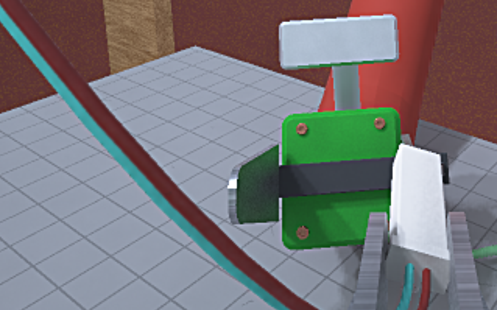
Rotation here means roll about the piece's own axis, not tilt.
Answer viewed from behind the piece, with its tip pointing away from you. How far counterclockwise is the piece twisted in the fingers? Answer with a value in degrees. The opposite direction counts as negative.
-18
